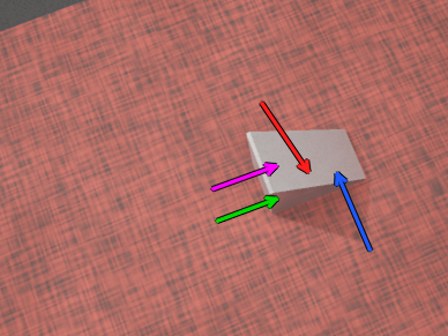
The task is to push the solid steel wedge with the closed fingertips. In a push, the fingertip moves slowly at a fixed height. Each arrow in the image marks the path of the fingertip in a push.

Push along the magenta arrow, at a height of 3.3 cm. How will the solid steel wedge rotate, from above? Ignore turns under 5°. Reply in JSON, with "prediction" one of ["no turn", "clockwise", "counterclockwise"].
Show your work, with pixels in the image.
The push goes from [212, 189] to [275, 166].
In the image, it goes mostly right.
The center of mass is at [296, 168]. Projected to the push's height, it's at [297, 158].
The push's line passes through the center of mass.
Pushing right, through the center of mass, slides it with almost no turn.
Answer: {"prediction": "no turn"}
